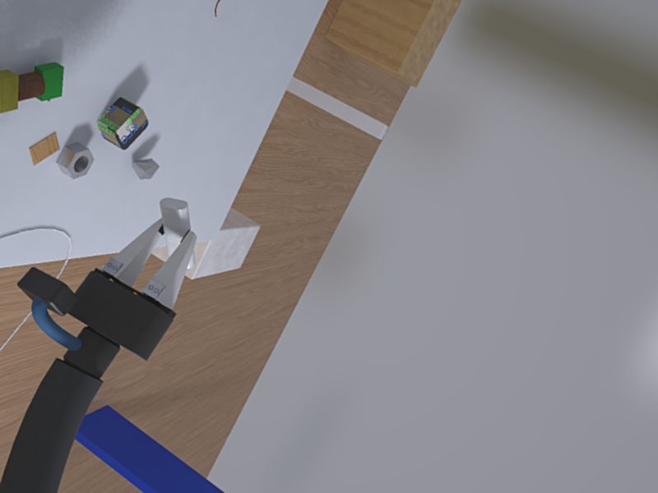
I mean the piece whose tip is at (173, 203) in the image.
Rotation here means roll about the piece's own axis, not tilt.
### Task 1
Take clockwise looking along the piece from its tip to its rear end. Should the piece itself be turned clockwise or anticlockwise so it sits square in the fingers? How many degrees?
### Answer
18° clockwise
